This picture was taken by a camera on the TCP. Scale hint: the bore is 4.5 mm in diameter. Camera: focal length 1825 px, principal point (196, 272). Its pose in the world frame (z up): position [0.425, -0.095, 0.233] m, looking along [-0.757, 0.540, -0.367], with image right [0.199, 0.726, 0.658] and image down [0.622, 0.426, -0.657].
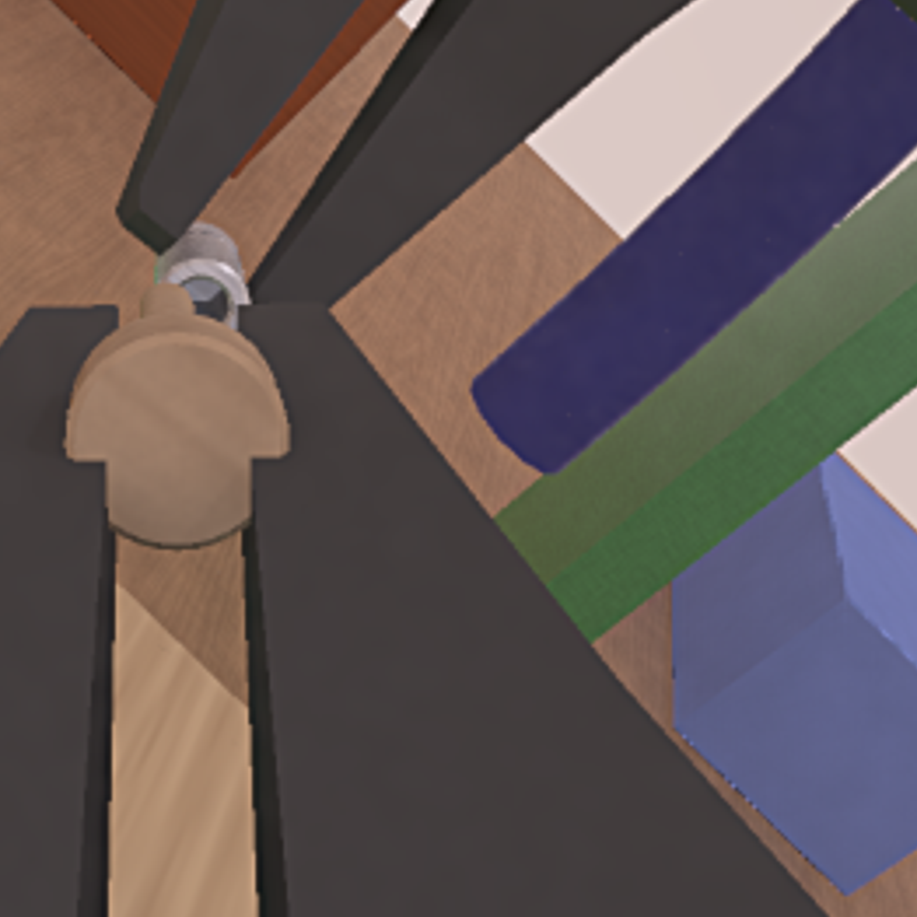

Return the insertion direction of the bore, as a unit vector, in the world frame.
[-0.85, 0.46, -0.27]
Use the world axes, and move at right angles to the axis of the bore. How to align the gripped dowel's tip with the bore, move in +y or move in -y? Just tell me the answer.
+y
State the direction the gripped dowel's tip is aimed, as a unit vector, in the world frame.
[-0.85, 0.44, -0.28]
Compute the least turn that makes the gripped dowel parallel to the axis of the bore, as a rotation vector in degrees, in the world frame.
[1, 0, -1]
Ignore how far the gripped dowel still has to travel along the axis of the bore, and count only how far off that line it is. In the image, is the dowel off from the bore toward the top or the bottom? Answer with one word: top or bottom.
top
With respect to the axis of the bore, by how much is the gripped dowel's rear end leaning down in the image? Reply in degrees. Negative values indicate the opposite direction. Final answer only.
0.2
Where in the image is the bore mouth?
(201, 308)
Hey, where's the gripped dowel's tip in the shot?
(166, 308)
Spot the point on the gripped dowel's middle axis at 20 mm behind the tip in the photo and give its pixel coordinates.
(170, 363)
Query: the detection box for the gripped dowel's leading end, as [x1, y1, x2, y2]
[139, 281, 193, 335]
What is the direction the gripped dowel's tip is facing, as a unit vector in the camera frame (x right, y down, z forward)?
[-0.03, -0.16, 0.99]
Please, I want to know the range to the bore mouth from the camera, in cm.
14.9 cm
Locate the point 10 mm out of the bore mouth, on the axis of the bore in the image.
(203, 330)
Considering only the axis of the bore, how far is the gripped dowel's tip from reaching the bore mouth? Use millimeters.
Hard to tell from nearly end-on: roughly 0 to 15 mm. A look from the side would help.
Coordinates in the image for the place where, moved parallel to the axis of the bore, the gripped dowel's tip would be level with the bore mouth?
(166, 288)
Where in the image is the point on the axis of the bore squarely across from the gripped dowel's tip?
(202, 330)
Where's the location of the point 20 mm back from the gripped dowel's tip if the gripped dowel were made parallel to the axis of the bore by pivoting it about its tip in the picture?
(165, 362)
